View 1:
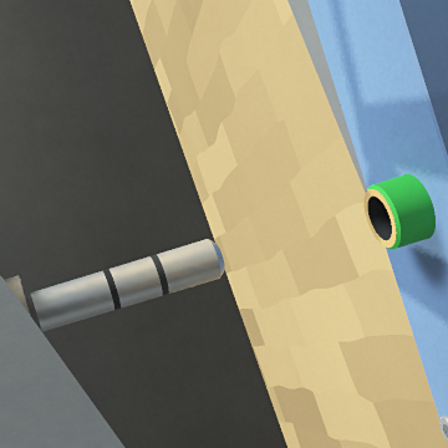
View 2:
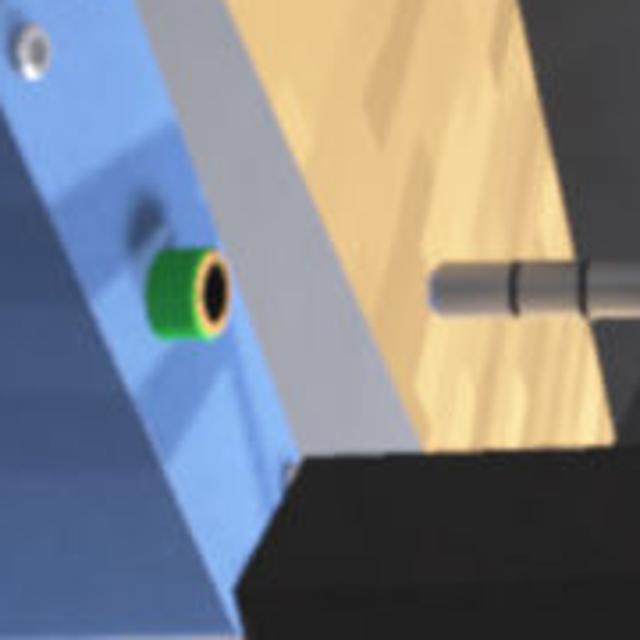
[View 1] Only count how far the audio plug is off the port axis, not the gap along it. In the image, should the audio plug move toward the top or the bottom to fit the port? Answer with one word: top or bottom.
bottom
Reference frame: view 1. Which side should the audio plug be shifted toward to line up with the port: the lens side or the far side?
the lens side
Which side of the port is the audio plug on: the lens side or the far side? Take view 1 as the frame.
the far side
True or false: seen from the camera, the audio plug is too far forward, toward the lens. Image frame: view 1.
False
